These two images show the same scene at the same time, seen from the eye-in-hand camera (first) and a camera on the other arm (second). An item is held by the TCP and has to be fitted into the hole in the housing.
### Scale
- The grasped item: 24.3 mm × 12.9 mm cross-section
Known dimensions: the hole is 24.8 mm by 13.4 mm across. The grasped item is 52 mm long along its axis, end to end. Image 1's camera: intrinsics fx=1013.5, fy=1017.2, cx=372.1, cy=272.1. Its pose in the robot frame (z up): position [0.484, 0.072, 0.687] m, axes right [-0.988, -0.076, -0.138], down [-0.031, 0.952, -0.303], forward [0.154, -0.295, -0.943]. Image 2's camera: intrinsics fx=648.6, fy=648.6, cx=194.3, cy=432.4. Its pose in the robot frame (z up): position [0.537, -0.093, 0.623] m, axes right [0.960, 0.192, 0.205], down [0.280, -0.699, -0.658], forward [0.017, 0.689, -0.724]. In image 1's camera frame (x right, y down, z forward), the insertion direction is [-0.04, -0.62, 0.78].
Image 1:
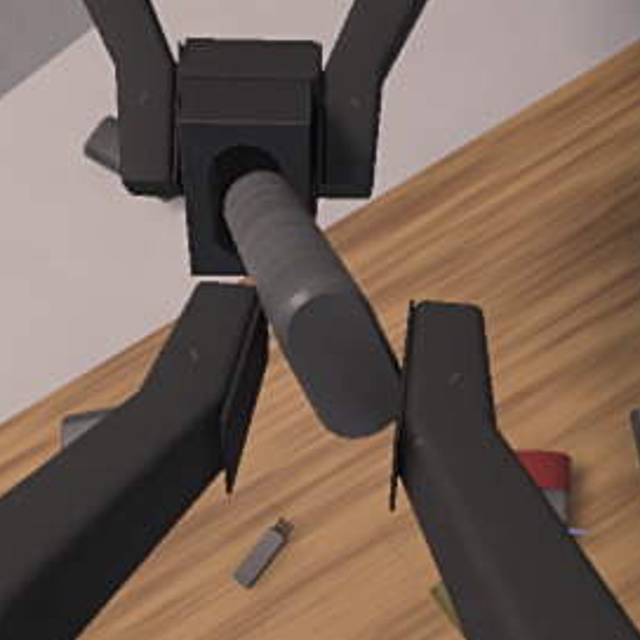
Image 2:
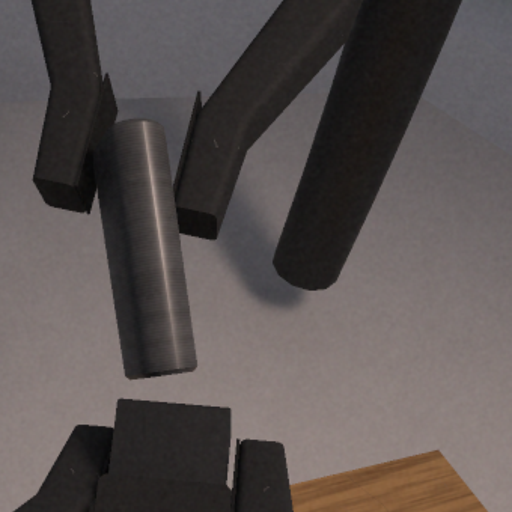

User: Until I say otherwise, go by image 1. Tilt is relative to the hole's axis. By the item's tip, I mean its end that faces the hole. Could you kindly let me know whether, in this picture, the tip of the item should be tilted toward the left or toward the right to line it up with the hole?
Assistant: The tip should be tilted toward the right.
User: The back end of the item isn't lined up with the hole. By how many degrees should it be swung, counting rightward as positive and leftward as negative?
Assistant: -11.0°
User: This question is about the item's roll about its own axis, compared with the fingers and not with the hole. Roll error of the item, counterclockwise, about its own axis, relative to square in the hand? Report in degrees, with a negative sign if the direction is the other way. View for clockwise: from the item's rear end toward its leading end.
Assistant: +27.0
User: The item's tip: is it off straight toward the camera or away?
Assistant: Away, by 17.4°.
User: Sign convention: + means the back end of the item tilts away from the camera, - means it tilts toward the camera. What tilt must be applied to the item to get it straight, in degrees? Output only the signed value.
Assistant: +17.4
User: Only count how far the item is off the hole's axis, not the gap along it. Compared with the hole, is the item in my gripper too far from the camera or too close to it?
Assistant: It's too close to the camera.
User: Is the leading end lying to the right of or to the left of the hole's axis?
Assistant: right
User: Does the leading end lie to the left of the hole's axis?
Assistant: no
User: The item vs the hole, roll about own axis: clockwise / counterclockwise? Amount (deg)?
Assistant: counterclockwise, 23.6 degrees
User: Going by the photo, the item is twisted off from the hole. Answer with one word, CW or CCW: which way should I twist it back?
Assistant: CW
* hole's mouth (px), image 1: (246, 204)
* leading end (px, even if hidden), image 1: (274, 233)
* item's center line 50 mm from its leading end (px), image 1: (343, 361)
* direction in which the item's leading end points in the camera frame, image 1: [-0.27, -0.37, 0.89]
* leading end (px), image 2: (160, 375)
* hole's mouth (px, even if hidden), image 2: (180, 419)
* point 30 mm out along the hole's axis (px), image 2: (193, 291)
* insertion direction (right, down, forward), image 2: [-0.10, 0.98, -0.17]
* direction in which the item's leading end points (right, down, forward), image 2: [0.14, 0.99, 0.10]
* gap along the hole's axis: 9.4 mm
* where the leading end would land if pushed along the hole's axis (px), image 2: (156, 416)
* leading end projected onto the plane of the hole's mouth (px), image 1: (276, 202)
